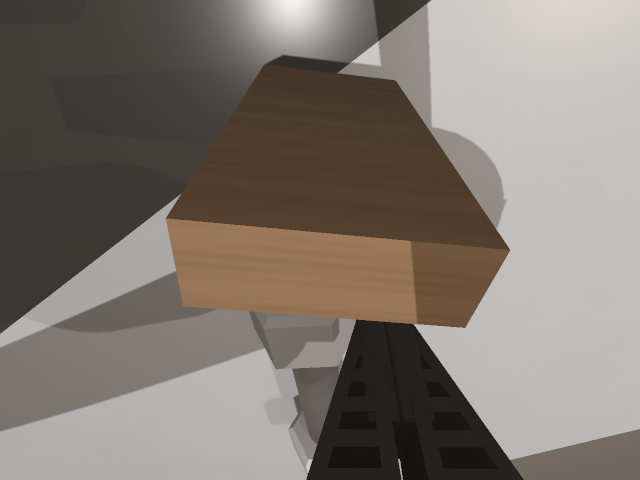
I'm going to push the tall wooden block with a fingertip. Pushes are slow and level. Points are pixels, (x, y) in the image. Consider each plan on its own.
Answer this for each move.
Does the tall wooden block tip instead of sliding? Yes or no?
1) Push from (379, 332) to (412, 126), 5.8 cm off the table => Yes
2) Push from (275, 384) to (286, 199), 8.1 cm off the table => Yes
